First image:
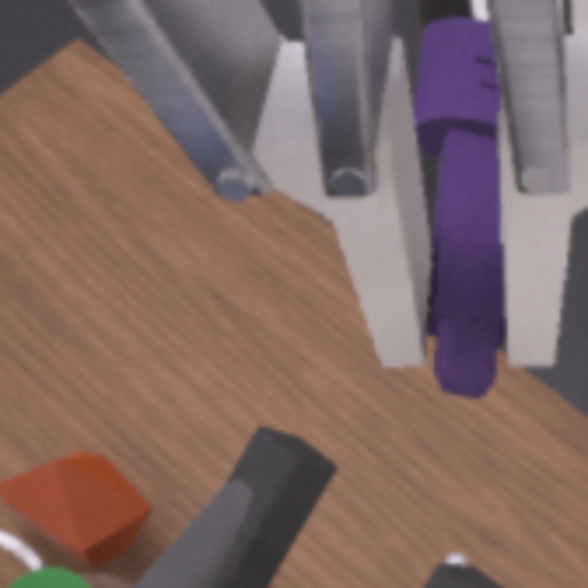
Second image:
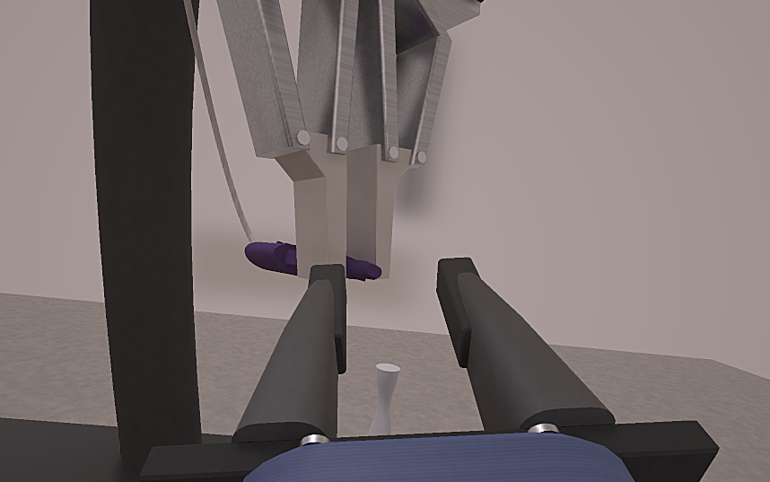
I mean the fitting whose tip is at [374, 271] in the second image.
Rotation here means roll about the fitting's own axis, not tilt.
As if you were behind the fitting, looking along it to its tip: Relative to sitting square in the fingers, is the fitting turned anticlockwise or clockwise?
anticlockwise
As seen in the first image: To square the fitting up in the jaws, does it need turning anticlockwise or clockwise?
anticlockwise
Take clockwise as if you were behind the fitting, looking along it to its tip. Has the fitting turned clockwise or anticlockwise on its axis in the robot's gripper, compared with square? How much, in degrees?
20.1 deg anticlockwise
